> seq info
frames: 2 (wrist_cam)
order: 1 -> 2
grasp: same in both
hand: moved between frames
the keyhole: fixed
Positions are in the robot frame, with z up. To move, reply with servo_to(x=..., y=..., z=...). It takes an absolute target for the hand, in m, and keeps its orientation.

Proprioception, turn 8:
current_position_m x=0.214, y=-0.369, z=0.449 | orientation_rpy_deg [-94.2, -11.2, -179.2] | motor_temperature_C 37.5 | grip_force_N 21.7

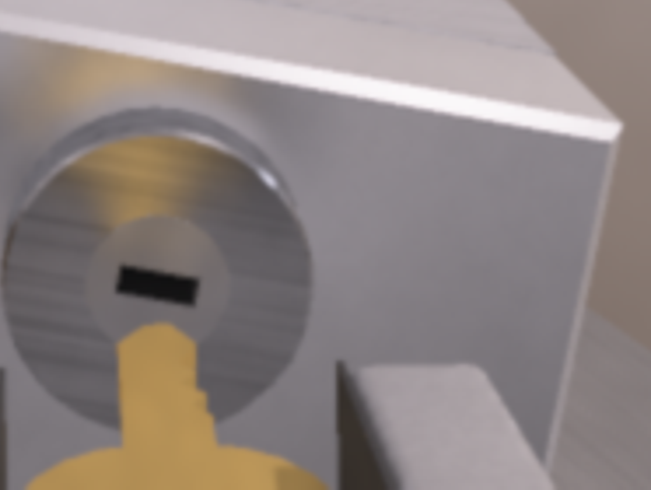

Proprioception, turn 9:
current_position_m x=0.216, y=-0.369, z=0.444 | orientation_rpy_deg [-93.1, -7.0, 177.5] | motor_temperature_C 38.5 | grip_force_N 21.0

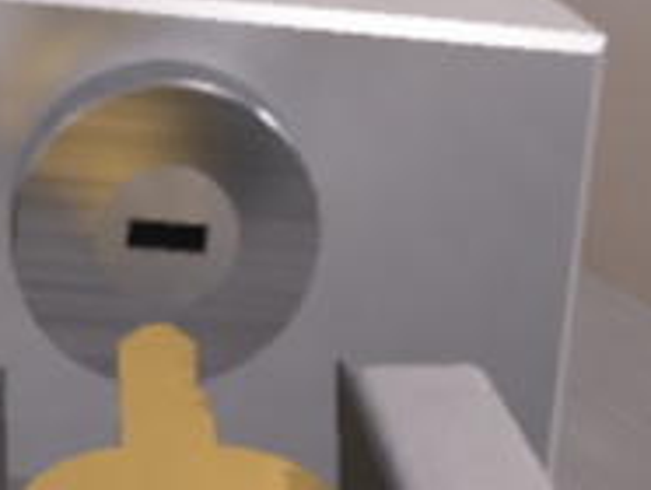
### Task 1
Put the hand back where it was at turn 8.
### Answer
servo_to(x=0.214, y=-0.369, z=0.449)

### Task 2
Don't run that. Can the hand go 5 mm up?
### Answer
servo_to(x=0.216, y=-0.369, z=0.449)

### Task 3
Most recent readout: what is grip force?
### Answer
21.0 N
